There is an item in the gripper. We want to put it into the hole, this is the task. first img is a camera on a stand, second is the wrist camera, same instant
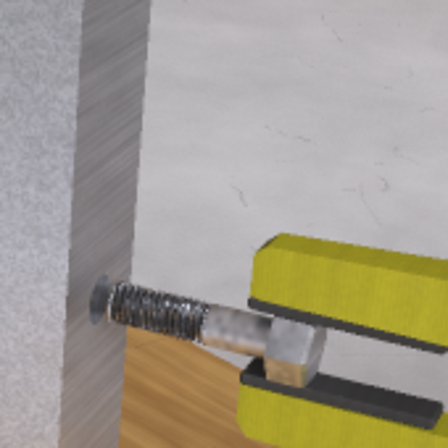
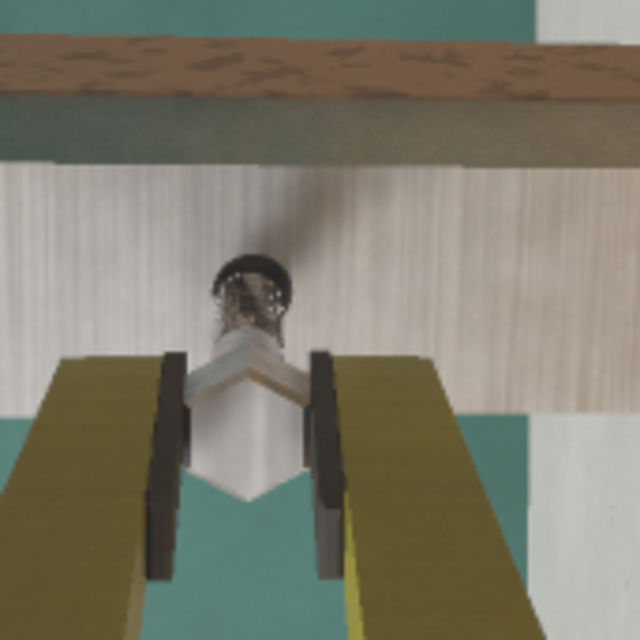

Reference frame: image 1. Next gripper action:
It's lined up and straight, so slide it straight in.
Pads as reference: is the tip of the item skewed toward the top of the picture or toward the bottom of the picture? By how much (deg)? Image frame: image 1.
0°
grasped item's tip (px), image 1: (115,301)
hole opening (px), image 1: (99,299)
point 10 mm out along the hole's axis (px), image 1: (181,319)
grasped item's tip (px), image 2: (247,303)
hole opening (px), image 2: (252,292)
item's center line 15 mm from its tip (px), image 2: (247,381)
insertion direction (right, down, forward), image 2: [-0.11, -0.26, 0.96]
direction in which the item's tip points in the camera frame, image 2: [-0.12, -0.26, 0.96]
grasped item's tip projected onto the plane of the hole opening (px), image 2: (247,293)
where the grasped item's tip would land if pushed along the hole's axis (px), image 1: (99,297)
